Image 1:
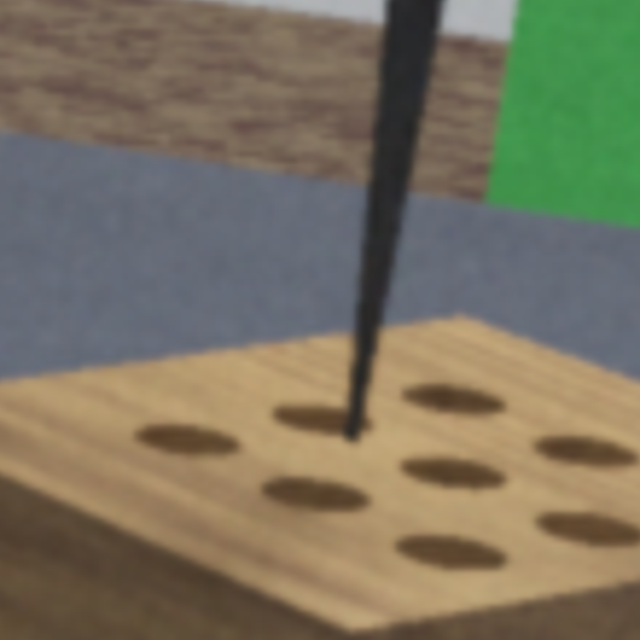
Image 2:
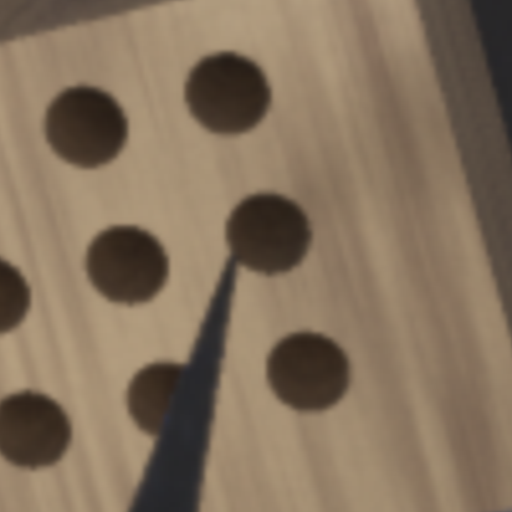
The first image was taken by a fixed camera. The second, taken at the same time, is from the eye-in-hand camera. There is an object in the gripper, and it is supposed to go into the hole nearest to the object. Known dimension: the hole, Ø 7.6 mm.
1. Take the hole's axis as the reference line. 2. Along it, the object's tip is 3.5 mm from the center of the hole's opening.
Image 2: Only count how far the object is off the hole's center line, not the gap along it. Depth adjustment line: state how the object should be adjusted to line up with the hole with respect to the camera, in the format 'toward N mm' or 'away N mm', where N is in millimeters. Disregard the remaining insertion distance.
toward 1.5 mm

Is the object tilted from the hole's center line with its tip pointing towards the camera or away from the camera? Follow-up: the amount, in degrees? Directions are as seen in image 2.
0°

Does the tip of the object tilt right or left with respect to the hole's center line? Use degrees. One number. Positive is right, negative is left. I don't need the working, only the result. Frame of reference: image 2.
0

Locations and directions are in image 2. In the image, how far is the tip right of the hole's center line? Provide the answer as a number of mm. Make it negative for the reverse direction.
-2.4

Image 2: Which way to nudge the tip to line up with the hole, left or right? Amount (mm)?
Right, 2.4 mm
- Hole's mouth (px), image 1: (315, 494)
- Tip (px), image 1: (351, 441)
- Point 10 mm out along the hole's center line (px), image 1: (335, 357)
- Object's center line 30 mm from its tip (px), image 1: (412, 19)
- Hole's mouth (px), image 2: (268, 233)
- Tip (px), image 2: (233, 259)
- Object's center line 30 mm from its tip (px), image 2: (181, 448)
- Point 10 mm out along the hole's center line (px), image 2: (255, 285)
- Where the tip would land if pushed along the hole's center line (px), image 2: (237, 242)
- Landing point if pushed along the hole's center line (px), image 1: (344, 489)
